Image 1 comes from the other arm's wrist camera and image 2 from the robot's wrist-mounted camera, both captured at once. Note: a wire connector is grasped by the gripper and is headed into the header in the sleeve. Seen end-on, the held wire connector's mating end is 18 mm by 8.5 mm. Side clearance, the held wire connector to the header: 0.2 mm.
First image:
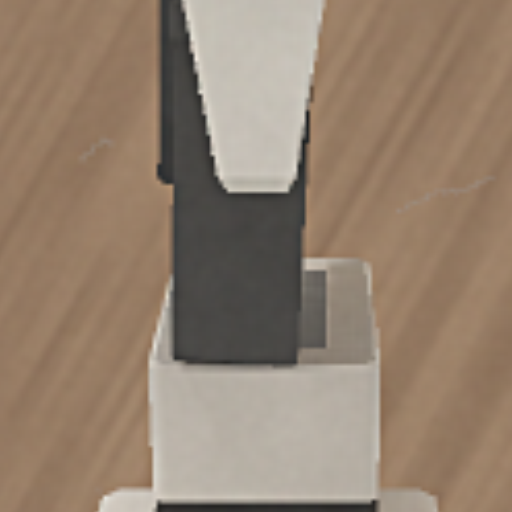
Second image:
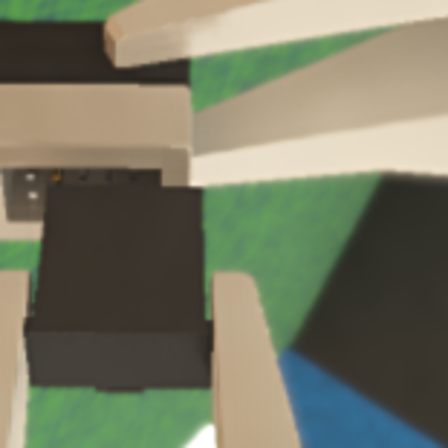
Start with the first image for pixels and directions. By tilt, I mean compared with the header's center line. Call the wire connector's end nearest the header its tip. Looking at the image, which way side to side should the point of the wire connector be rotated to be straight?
Right
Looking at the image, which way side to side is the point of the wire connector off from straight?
Left
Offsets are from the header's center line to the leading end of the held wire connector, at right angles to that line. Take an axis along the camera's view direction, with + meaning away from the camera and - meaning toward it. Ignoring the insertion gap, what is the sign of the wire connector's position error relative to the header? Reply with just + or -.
-
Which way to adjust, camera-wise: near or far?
Far.
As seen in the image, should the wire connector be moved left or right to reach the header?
Right
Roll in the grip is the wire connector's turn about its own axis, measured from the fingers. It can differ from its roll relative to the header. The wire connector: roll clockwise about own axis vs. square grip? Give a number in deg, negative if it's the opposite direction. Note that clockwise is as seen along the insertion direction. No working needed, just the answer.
0
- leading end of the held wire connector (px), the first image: (239, 323)
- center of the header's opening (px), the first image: (268, 306)
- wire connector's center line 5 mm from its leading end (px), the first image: (241, 255)
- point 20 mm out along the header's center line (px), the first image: (264, 30)
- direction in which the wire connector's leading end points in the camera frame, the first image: [-0.05, 0.90, 0.44]
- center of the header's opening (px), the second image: (82, 196)
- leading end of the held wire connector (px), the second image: (125, 210)
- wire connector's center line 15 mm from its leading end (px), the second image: (121, 304)
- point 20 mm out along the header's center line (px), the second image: (74, 329)
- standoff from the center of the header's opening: 0.4 mm
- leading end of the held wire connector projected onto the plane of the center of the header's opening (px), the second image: (125, 208)
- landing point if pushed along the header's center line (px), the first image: (239, 328)
